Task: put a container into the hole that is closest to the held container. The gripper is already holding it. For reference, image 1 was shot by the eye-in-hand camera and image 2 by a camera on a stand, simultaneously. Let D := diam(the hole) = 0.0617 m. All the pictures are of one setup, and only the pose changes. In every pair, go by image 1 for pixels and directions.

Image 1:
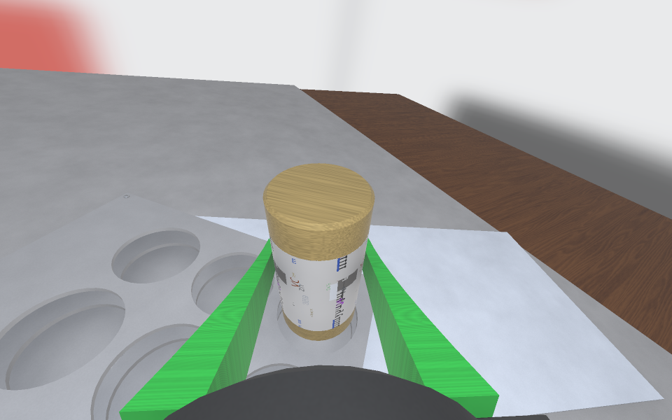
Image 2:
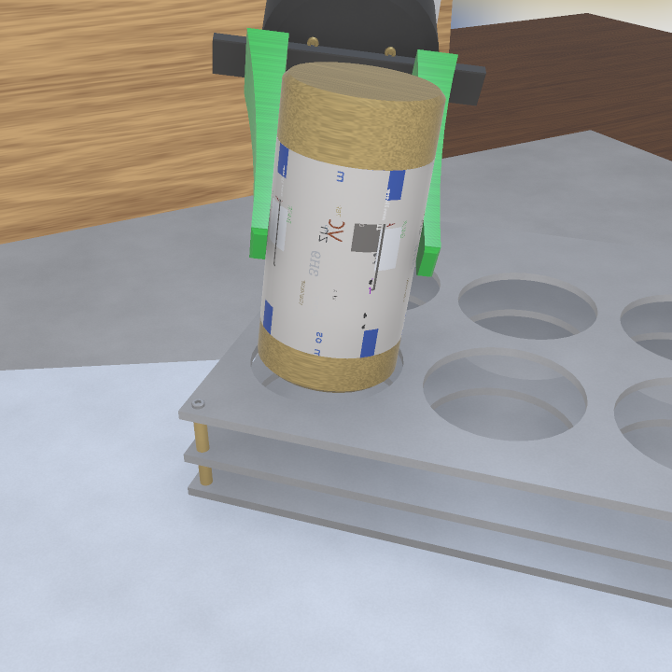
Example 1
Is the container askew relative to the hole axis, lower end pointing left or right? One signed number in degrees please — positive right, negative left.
7
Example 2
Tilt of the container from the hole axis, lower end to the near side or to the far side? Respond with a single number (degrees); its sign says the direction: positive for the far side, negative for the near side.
3
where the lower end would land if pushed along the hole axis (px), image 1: (318, 307)
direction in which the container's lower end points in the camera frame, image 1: [-0.05, 0.77, 0.64]

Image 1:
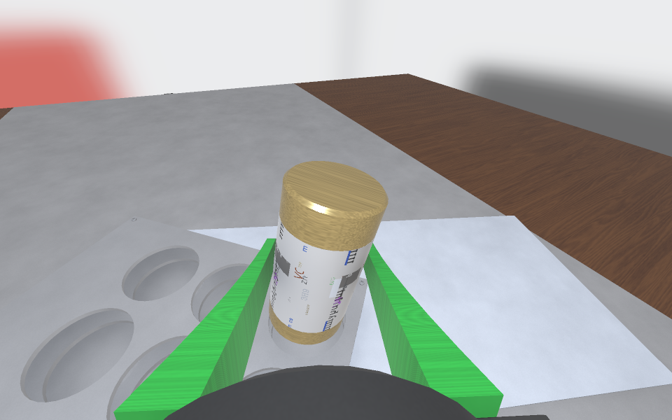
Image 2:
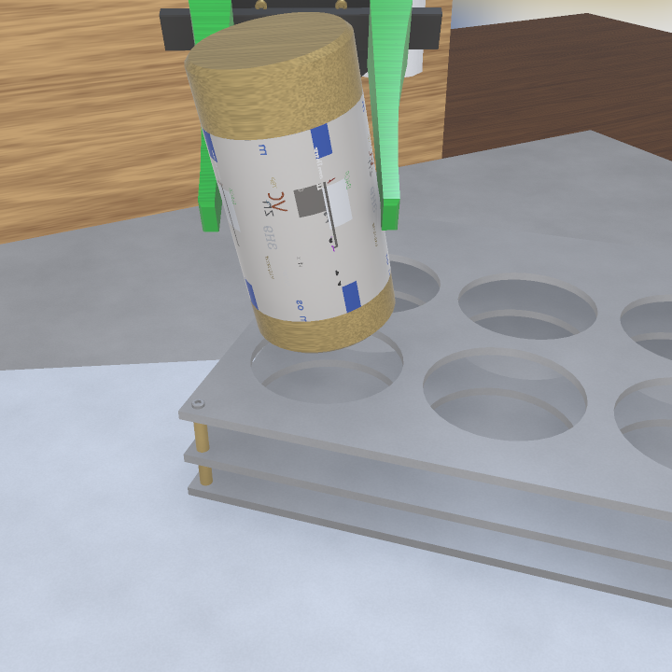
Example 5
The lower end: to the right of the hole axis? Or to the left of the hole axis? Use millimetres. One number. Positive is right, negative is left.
-0.4
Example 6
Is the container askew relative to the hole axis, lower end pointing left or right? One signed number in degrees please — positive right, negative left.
-10
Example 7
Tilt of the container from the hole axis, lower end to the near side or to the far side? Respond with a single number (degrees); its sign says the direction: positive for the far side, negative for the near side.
-4
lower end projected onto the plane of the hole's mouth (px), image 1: (307, 321)
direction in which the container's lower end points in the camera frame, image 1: [-0.21, 0.81, 0.54]

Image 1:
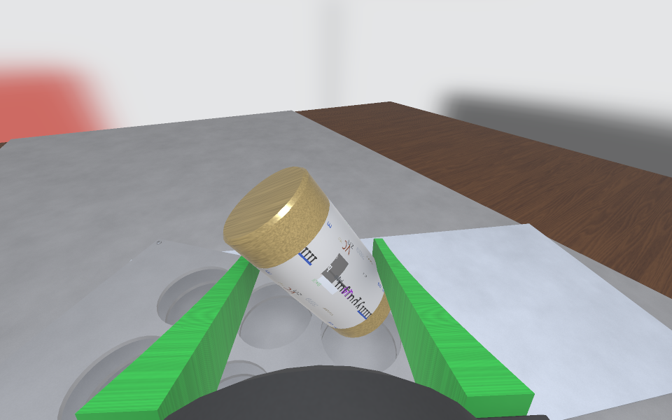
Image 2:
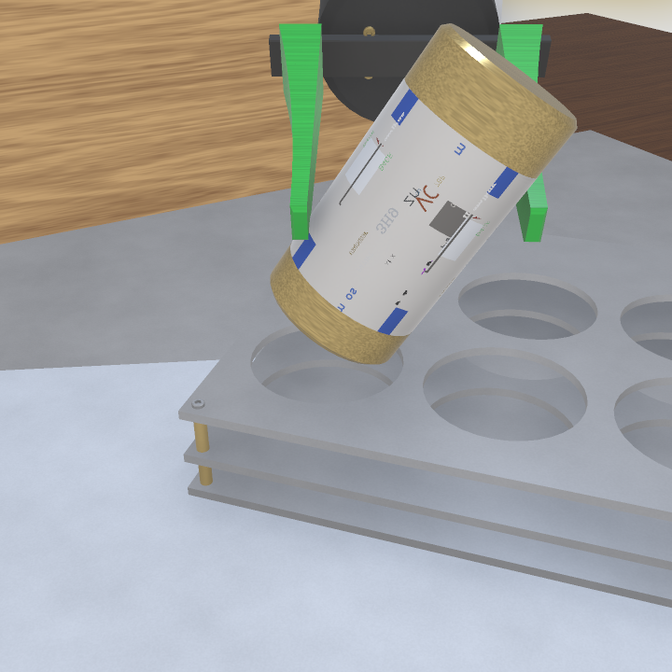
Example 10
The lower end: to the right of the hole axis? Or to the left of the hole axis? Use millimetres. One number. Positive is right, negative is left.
-4.1
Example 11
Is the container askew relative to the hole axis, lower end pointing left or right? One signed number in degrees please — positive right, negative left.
31
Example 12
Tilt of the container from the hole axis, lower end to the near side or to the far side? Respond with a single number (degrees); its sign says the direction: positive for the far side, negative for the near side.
12
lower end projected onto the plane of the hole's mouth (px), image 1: (357, 320)
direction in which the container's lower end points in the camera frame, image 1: [0.52, 0.67, 0.53]

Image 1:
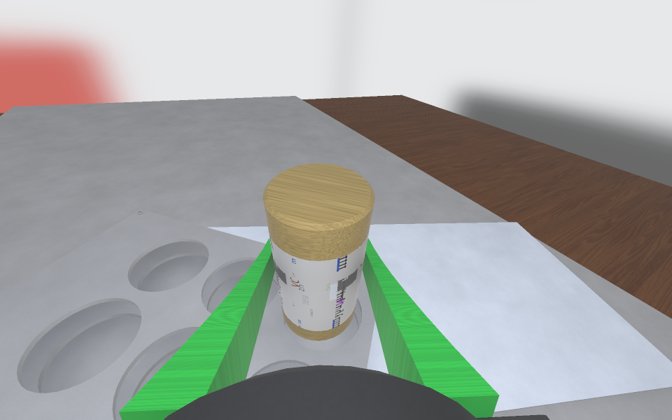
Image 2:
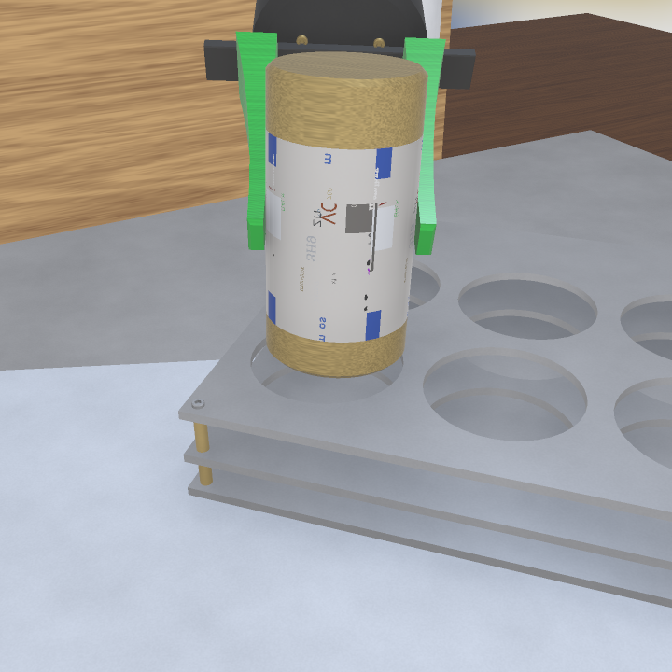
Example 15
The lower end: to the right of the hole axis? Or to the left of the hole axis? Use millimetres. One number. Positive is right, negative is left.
-3.4
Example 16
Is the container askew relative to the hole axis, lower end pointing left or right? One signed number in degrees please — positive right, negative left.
2
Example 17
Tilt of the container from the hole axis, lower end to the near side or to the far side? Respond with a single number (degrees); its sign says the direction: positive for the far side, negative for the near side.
4
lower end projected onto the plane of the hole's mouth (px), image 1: (318, 309)
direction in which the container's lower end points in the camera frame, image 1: [-0.05, 0.77, 0.64]
